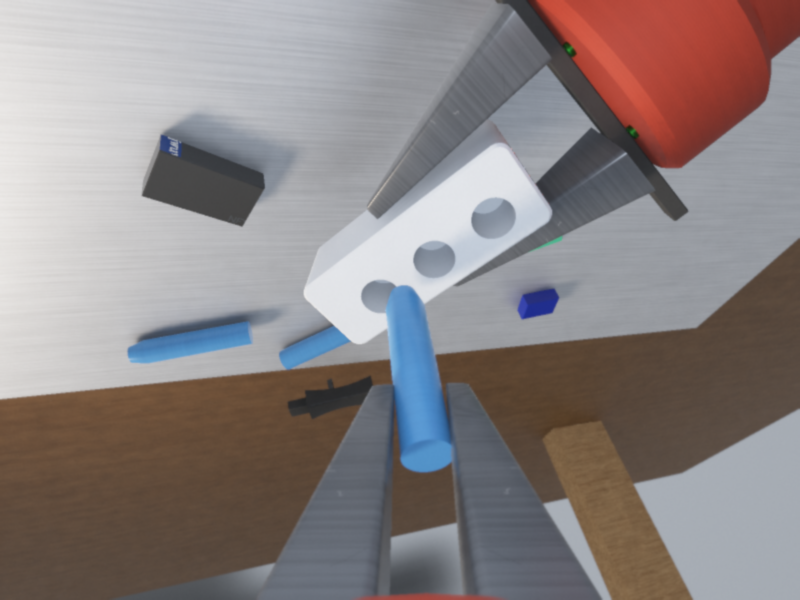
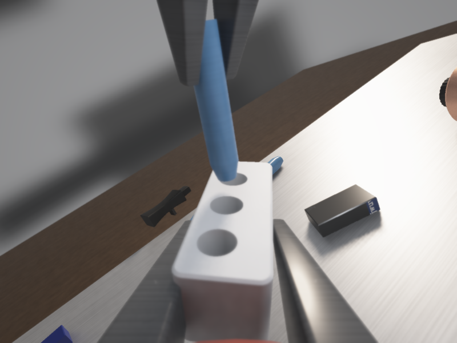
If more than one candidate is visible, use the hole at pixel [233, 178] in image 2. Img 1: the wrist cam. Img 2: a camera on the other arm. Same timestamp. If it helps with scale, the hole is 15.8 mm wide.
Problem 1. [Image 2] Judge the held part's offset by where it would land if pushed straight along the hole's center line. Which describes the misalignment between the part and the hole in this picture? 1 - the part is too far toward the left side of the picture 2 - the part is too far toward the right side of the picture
1
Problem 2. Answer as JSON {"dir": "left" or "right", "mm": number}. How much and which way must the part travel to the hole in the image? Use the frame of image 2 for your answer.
{"dir": "right", "mm": 3.3}
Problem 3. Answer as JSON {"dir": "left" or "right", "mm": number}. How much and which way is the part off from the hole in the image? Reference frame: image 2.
{"dir": "left", "mm": 3.3}
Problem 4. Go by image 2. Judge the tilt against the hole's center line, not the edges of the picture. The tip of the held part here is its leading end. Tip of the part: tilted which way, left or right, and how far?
8° to the right
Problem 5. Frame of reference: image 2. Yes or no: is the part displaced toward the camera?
Yes
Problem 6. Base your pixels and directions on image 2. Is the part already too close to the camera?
Yes
